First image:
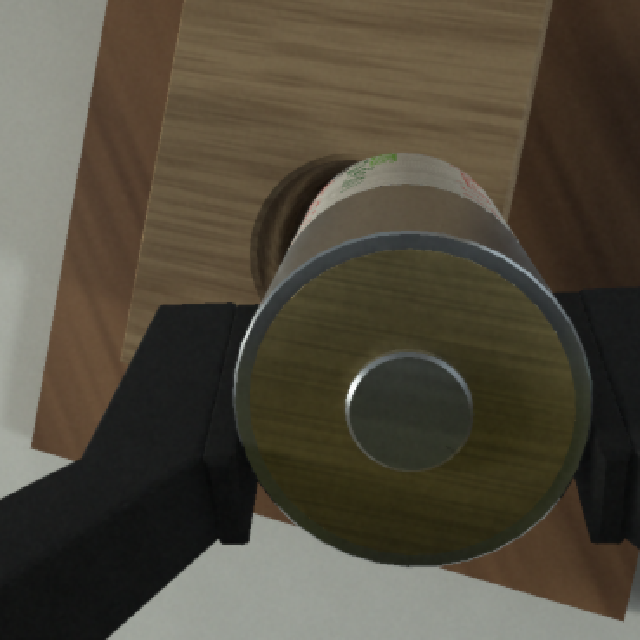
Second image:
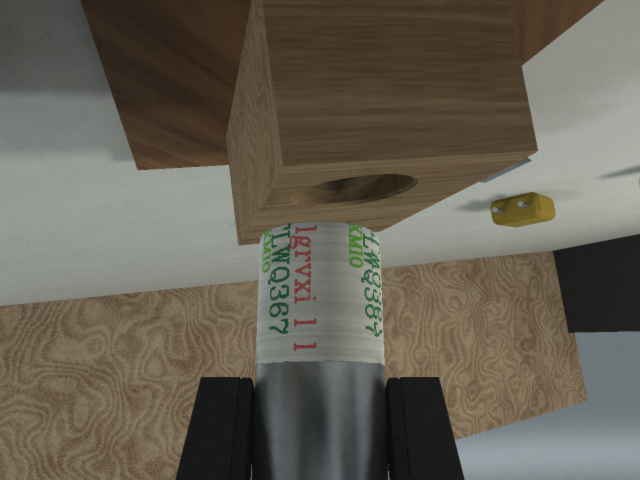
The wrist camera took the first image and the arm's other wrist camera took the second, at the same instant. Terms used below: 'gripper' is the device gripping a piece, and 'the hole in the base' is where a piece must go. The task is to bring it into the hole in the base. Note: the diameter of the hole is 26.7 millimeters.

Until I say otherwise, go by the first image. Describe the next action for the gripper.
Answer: Tilt the piece's back end 8° left and 10° up in the image, pivoting on its tip. Shift the piece 9 mm left and 1 mm down in the image. Then guide it straight in.
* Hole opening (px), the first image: (347,255)
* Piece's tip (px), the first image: (401,254)
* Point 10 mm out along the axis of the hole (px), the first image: (332,259)
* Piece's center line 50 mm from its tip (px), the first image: (408,407)
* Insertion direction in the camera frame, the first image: [0.26, -0.02, 0.96]
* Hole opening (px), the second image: (353,192)
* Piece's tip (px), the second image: (320,240)
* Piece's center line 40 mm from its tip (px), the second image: (320,435)
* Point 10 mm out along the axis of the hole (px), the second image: (360,236)
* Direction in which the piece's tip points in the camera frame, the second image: [0.00, -0.95, 0.31]
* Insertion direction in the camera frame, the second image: [-0.13, -0.98, 0.13]
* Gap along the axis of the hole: 10 mm
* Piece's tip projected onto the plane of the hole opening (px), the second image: (314,197)
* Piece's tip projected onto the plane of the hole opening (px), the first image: (410,251)
